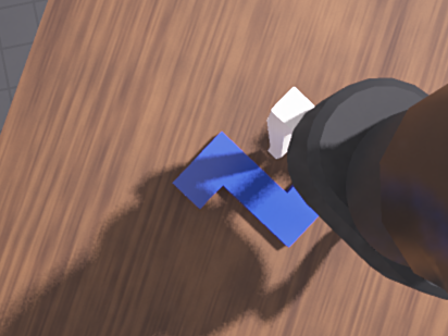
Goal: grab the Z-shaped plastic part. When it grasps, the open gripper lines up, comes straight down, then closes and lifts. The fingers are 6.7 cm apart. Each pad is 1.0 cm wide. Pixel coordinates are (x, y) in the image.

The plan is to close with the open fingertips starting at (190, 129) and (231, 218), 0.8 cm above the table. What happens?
It's held firmly, and lifts cleanly.
